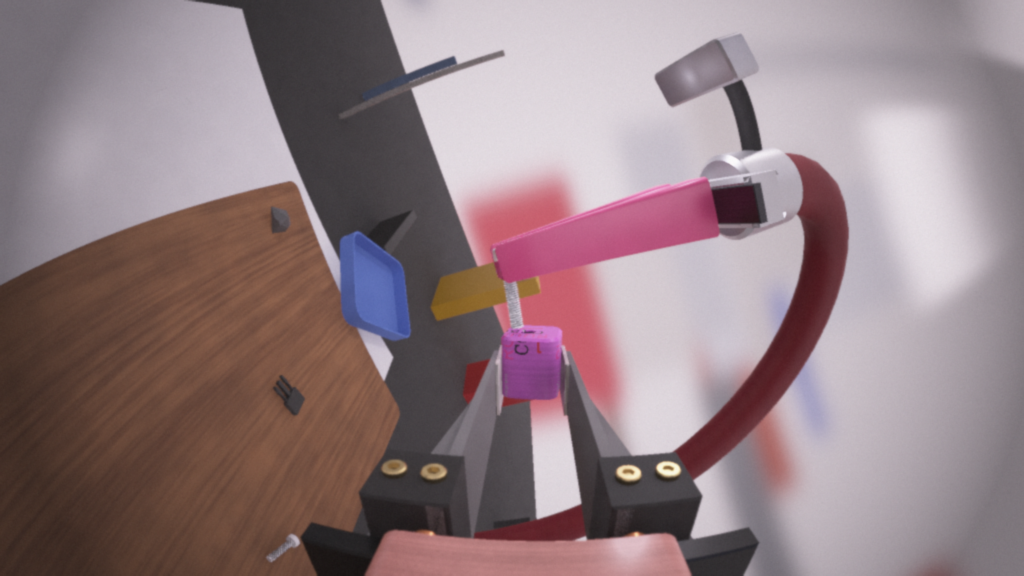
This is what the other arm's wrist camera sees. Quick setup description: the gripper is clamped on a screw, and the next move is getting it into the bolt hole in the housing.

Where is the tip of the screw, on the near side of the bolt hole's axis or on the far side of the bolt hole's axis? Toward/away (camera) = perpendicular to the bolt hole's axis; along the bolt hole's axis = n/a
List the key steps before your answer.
Leading end at (517, 327), bolt hole at (527, 331)
Gap along the axis ≈ 0.6 mm
Pushed straight in, it lands at (517, 328)
Its miss has a component of 3.2 px to the far side
Scale that way ≈ 0.51 px/mm
Offset = 3.2 / 0.51 = 6.3 mm
Answer: Far side
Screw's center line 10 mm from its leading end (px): (513, 305)
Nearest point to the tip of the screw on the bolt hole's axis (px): (527, 330)
